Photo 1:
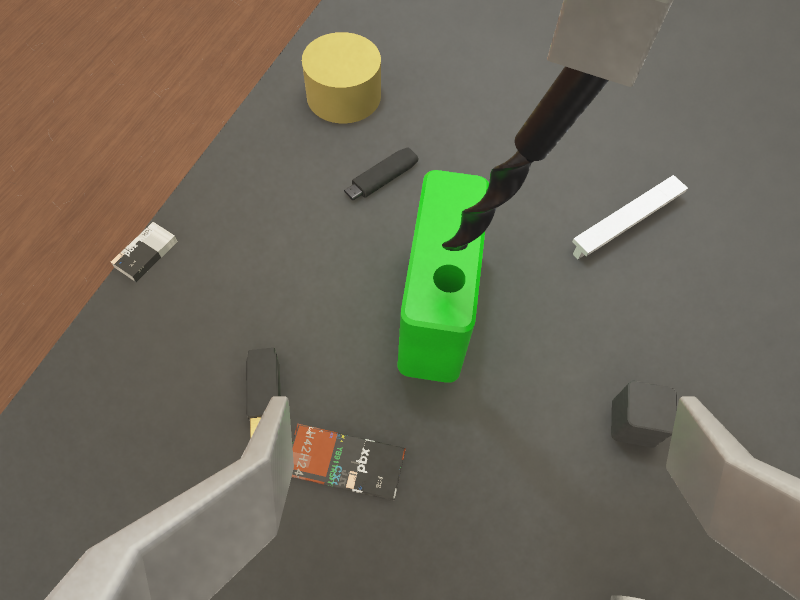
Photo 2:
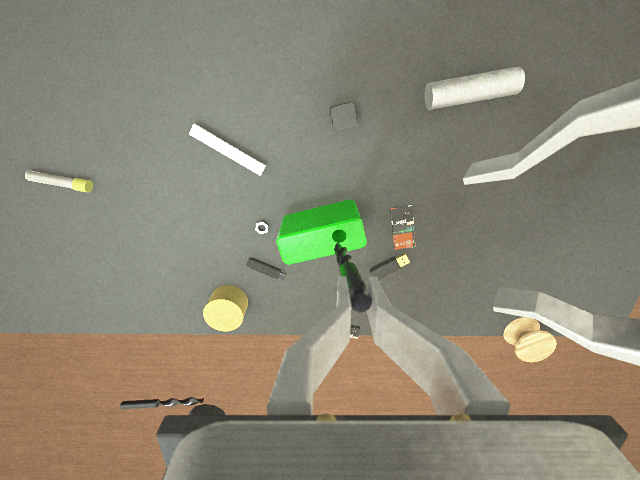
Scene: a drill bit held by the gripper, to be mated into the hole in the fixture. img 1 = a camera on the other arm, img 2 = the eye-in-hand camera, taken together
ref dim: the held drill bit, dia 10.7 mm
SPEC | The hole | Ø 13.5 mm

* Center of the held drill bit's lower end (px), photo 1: (454, 245)
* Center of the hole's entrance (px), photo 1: (449, 278)
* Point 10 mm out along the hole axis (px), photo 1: (451, 265)
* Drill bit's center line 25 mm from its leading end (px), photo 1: (479, 213)
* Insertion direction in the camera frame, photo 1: [-0.03, 0.47, 0.88]
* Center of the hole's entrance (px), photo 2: (339, 236)
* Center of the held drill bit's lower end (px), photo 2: (340, 248)
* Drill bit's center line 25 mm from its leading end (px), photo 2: (342, 255)
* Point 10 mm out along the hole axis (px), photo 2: (339, 240)
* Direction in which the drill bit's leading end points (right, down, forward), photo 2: [-0.01, -0.15, 0.99]
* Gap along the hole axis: 23.3 mm
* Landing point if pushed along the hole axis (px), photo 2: (338, 236)
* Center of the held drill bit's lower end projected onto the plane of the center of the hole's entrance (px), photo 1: (449, 276)
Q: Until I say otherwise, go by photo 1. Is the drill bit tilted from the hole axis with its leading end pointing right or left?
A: Left
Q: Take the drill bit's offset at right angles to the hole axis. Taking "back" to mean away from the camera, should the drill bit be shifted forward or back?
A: forward
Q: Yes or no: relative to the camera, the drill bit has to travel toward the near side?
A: Yes
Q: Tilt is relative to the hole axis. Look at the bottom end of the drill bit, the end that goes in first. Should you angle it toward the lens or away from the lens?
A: toward
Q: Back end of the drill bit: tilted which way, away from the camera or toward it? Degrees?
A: Toward the camera, 4°
